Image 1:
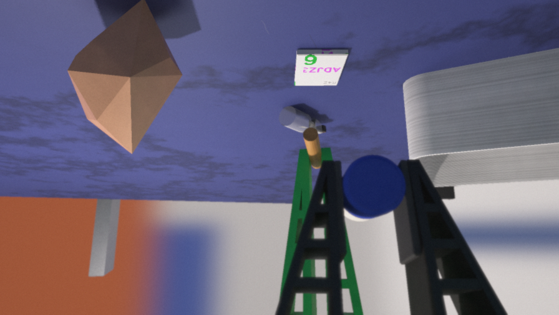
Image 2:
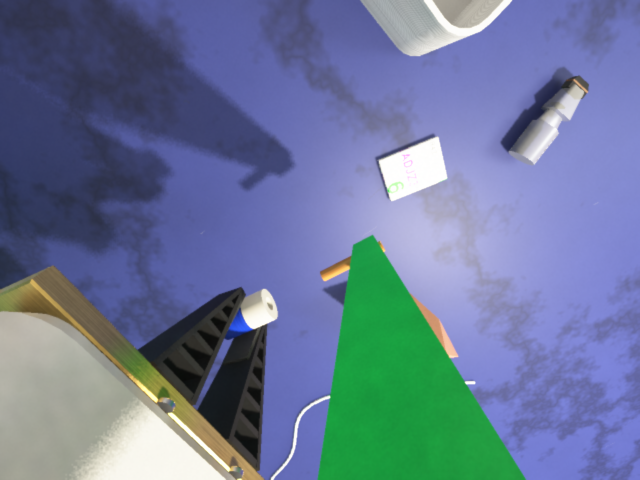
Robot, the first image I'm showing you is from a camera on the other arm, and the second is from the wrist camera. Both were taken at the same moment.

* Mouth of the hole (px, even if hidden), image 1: [359, 197]
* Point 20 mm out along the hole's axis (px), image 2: [310, 285]
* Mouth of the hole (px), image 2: [269, 303]
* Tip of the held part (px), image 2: [322, 276]
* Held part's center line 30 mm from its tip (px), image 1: [316, 159]

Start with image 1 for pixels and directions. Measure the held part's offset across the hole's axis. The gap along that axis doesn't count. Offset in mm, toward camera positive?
-21 mm

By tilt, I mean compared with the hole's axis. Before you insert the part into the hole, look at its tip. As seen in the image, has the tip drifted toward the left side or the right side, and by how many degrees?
The left side, 7 degrees

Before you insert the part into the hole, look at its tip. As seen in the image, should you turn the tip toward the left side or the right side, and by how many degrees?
The right side, 7 degrees
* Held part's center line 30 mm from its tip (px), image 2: [373, 250]
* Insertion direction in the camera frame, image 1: [-0.07, -0.24, -0.97]
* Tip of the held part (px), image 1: [310, 134]

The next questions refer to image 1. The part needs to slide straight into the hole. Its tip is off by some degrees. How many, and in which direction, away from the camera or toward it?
3 degrees, away from the camera.

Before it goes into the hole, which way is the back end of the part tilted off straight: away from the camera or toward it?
The back end is tilted 3° toward the camera.
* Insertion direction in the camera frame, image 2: [-0.90, 0.42, 0.09]
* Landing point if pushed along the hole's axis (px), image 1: [311, 113]
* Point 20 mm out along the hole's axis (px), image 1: [350, 204]
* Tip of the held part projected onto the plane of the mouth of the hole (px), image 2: [285, 293]

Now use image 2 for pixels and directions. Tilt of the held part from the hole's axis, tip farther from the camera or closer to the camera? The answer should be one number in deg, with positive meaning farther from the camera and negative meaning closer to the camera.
8

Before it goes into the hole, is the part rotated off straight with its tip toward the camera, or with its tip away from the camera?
It's rotated with its tip away from the camera.
